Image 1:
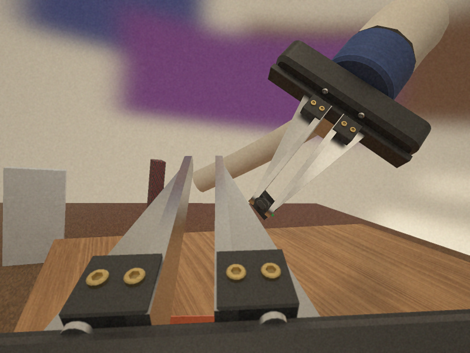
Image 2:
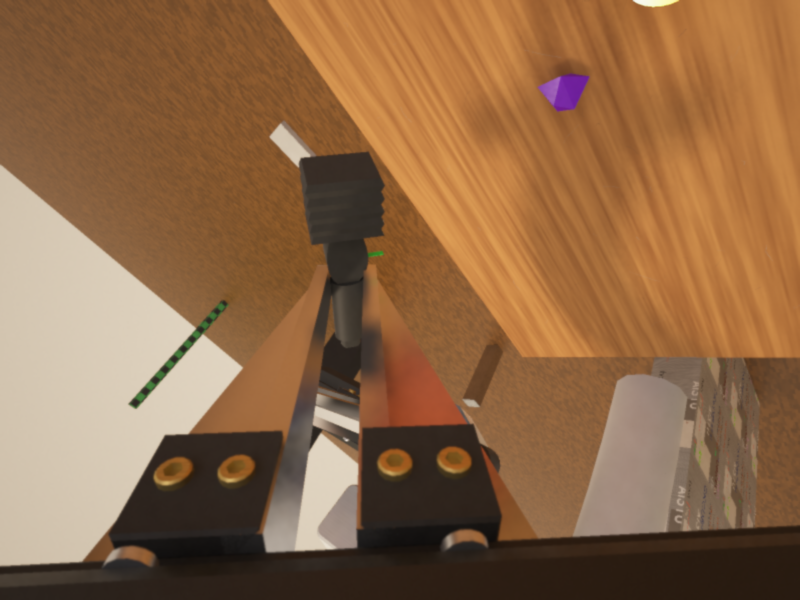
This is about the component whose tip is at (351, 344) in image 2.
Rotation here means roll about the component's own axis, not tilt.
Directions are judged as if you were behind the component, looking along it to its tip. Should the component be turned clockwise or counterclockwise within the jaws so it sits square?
clockwise
